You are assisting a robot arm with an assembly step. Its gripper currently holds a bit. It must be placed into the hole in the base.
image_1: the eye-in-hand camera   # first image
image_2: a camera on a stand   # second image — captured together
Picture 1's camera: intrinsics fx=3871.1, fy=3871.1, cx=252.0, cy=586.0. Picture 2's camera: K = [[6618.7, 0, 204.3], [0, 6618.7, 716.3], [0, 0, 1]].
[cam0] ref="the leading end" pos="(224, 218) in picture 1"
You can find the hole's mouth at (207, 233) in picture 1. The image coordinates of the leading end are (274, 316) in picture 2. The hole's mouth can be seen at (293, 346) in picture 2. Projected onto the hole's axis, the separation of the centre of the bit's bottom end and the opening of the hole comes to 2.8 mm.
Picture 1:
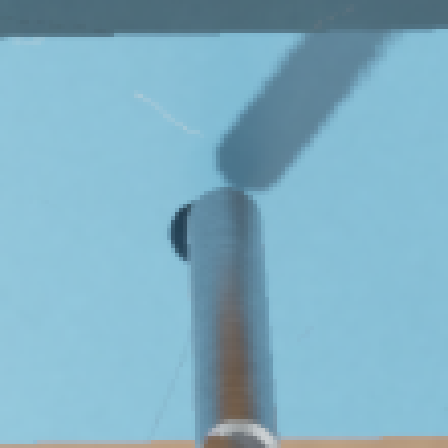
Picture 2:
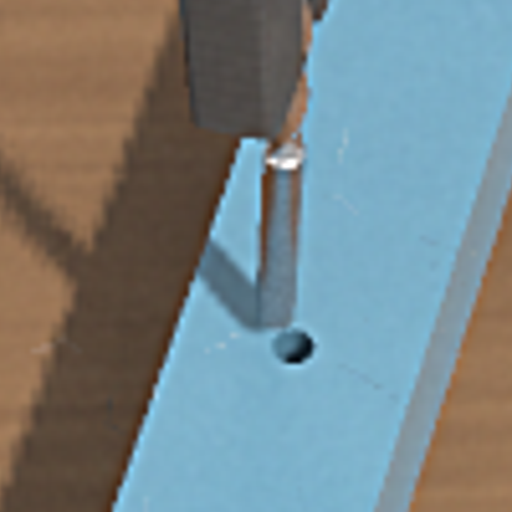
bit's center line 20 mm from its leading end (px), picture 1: (234, 404)
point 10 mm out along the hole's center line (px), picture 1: (204, 320)
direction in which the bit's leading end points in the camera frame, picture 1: [-0.03, -0.50, 0.86]
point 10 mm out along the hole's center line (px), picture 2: (295, 285)
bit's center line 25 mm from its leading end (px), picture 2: (284, 151)
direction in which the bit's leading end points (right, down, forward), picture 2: [-0.03, 0.53, 0.85]
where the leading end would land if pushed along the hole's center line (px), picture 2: (274, 332)
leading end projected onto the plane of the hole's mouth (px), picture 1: (225, 195)

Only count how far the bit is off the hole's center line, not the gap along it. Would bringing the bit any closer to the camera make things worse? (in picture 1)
Yes

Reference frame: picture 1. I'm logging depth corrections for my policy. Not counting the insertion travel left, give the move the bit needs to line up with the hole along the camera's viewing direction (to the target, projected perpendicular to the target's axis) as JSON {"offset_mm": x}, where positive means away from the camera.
{"offset_mm": 2.1}

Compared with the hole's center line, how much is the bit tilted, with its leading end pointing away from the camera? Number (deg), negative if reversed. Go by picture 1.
0

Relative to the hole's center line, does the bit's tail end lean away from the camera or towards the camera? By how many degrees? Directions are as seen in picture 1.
0 degrees

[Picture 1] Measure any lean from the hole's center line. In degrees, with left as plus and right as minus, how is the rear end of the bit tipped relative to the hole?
-2°
